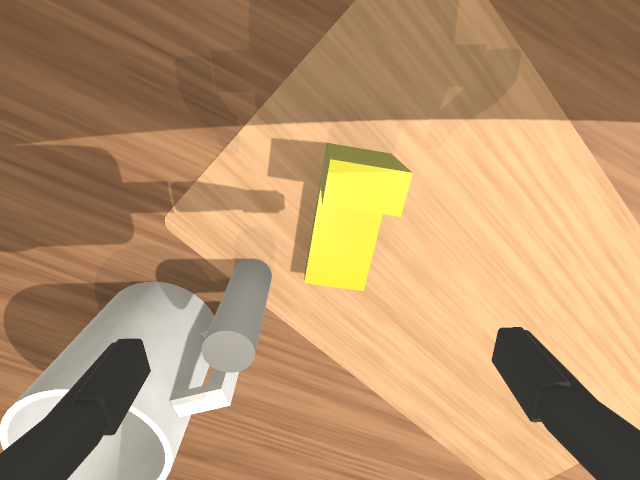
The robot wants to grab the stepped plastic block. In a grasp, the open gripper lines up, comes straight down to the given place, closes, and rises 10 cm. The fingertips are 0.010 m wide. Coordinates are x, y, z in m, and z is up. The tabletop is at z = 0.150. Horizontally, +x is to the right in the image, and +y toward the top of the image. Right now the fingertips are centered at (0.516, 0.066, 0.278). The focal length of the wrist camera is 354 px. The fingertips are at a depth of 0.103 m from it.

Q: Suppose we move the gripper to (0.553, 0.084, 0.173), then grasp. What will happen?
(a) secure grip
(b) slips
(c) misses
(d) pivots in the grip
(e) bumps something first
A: a

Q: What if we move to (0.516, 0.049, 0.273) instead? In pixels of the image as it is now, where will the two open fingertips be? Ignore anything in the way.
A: (163, 387) and (477, 378)

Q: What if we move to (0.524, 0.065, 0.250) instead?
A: (203, 304) and (479, 296)

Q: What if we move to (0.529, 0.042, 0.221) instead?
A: (237, 310) and (454, 304)

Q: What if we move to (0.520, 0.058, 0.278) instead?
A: (164, 377) and (499, 367)

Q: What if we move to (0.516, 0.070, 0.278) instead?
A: (144, 344) and (496, 334)

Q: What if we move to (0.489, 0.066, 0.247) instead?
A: (107, 297) and (380, 289)
